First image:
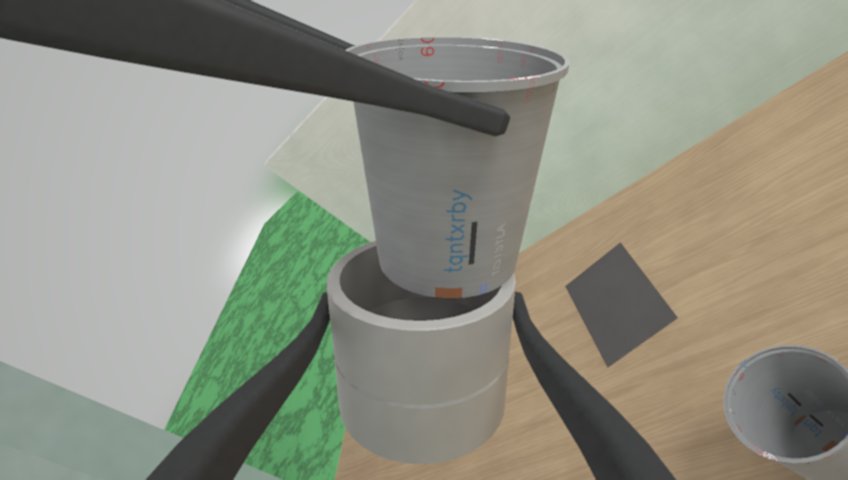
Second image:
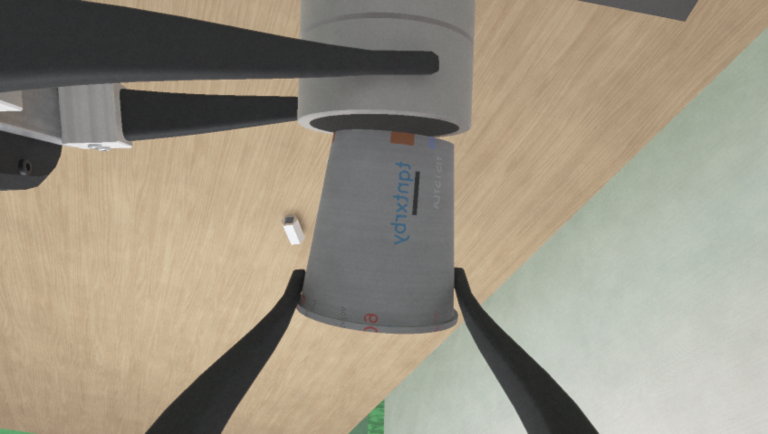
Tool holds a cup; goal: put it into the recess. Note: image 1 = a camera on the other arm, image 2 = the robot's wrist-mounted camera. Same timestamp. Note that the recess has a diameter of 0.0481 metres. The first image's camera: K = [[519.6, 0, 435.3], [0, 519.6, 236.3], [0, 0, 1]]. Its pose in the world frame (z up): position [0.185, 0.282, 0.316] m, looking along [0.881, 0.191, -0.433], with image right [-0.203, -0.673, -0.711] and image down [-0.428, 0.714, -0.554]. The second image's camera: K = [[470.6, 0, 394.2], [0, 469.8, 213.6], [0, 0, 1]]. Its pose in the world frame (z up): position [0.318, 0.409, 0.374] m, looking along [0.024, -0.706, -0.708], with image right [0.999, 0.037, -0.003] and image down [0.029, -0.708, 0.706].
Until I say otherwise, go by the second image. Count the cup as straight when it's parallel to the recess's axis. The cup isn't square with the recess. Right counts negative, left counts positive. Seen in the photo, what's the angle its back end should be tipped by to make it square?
-4°
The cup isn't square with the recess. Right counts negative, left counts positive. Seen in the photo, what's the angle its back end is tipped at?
4°
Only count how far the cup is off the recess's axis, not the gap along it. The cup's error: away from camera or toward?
Away from the camera.
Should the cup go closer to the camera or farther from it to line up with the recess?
Closer
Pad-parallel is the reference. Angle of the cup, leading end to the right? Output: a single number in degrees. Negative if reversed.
6
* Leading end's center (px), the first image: (447, 257)
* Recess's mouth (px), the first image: (421, 273)
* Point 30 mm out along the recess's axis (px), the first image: (420, 177)
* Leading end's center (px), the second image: (393, 140)
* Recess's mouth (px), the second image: (384, 127)
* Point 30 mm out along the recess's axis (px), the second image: (381, 220)
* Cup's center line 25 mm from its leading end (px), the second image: (386, 213)
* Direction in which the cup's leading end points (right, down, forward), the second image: [0.10, -0.99, -0.03]
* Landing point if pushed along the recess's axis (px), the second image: (394, 131)
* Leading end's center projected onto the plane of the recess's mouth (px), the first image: (447, 265)
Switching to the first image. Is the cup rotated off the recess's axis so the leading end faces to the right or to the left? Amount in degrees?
1° left
